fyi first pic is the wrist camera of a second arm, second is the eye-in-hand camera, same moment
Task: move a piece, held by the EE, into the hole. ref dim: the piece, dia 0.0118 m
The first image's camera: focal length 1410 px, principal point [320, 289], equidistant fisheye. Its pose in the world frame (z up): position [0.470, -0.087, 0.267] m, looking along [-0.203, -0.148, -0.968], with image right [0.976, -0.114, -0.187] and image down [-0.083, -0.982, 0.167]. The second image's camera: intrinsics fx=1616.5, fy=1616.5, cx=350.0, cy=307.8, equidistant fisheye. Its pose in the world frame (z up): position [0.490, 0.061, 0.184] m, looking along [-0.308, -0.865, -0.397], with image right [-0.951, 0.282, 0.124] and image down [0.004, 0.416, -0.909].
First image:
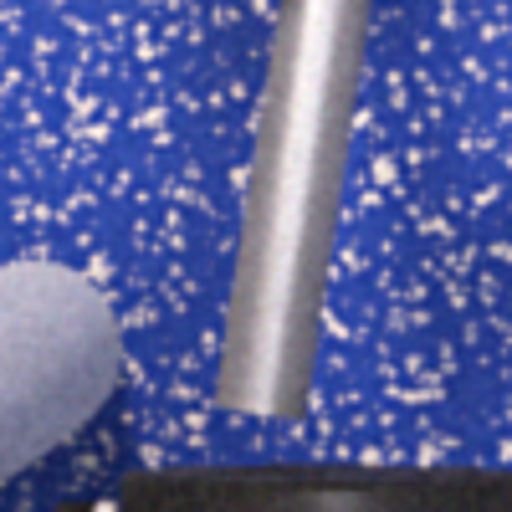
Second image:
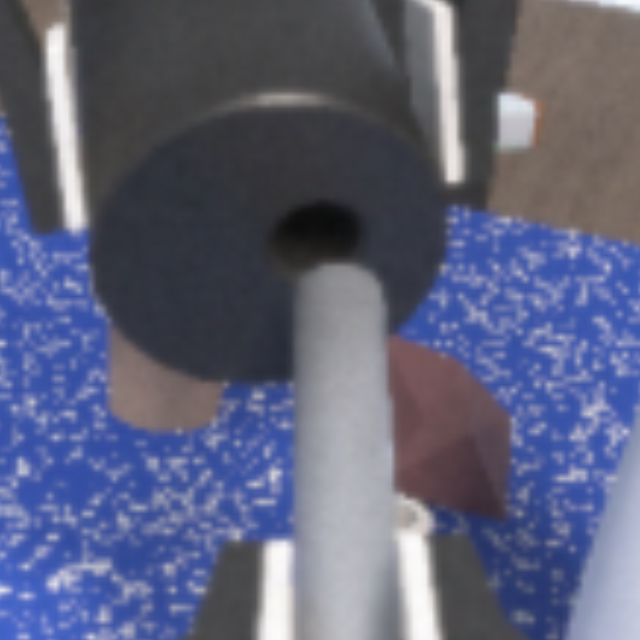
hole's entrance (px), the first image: [270, 471]
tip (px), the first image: [260, 412]
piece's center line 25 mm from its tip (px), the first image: [290, 217]
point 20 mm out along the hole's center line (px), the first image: [270, 310]
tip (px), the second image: [338, 298]
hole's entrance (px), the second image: [318, 244]
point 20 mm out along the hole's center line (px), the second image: [344, 339]
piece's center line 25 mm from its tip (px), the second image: [342, 425]
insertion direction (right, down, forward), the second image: [-0.18, -0.63, 0.76]
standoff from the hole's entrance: 7.4 mm
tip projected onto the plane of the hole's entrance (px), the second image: [329, 264]
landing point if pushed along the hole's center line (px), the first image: [260, 470]

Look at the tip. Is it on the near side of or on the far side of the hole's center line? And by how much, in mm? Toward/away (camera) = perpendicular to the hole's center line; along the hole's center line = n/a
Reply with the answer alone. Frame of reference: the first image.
3.8 mm to the far side

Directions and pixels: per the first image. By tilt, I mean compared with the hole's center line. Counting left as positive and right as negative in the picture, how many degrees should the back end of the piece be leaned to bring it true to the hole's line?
8.9°

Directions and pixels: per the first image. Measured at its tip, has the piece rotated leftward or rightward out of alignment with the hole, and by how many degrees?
Leftward, 8.9°

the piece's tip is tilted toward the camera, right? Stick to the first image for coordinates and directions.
no

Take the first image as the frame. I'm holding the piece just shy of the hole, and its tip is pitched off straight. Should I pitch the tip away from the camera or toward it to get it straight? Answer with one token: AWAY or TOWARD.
TOWARD
